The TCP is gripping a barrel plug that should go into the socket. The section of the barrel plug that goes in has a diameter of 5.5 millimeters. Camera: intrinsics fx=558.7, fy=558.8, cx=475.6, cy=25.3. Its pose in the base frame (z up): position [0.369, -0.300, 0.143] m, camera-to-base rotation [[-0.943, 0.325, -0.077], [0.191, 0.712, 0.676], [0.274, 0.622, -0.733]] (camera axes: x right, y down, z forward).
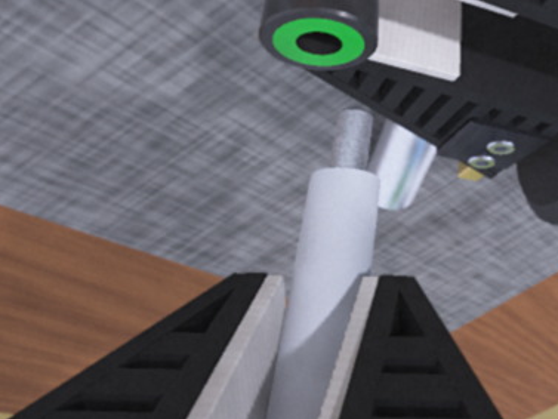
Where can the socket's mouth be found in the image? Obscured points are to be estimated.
(319, 43)
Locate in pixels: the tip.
(356, 111)
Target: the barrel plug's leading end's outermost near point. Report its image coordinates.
(356, 106)
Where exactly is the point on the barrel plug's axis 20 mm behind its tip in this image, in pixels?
(336, 242)
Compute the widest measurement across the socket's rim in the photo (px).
47 px
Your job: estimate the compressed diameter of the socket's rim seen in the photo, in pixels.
24 px
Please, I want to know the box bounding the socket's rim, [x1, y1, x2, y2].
[295, 30, 342, 55]
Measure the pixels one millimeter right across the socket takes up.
7.9
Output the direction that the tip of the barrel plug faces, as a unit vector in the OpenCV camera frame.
[0.02, -0.83, 0.55]
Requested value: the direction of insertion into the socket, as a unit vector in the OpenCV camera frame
[-0.07, -0.83, 0.55]
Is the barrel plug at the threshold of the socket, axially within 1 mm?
yes
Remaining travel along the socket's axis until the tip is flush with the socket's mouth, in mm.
1 mm
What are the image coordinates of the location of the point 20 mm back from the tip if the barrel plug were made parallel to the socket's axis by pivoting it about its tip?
(348, 242)
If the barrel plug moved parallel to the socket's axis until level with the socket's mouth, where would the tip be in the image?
(356, 108)
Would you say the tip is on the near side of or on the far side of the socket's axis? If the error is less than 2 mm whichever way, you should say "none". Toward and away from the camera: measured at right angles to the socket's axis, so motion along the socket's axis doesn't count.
far side
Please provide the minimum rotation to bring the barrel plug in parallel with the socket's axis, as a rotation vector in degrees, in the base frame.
[-1, -5, 1]
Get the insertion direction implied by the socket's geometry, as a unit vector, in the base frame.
[-0.25, -0.23, -0.94]
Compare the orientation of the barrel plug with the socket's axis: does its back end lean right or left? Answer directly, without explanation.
left
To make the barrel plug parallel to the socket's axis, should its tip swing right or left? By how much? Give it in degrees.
left, 5°
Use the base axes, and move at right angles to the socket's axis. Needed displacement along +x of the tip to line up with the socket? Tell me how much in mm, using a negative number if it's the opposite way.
-1
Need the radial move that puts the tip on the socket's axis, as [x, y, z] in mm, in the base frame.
[-1.1, -19.3, 5.0]
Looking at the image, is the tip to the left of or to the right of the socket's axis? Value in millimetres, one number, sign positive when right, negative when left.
6
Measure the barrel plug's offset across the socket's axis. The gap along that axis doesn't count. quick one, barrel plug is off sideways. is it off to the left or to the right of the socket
to the right
